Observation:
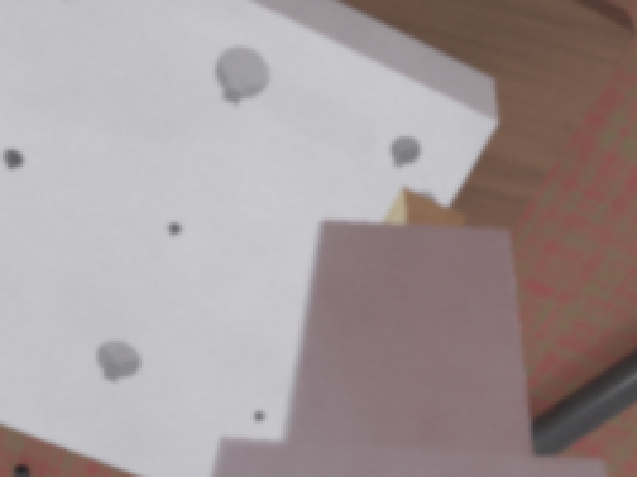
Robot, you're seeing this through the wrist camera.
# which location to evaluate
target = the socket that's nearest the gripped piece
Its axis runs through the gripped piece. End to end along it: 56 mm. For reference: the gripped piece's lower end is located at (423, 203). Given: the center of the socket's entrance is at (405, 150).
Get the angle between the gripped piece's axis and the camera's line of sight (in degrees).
27°

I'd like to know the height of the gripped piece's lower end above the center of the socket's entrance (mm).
11.5 mm

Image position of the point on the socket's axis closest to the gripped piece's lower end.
(403, 183)

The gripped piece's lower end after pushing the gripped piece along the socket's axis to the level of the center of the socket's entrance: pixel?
(424, 169)

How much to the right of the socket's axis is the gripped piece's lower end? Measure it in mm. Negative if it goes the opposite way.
3.1

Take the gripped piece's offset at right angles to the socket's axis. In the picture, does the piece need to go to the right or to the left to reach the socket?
It needs to go to the left.

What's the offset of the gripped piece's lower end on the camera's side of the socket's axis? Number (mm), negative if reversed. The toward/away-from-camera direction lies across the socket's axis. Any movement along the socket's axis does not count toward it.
-3.1

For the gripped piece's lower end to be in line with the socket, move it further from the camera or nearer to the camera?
Nearer

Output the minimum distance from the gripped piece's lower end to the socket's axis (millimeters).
4.4 mm
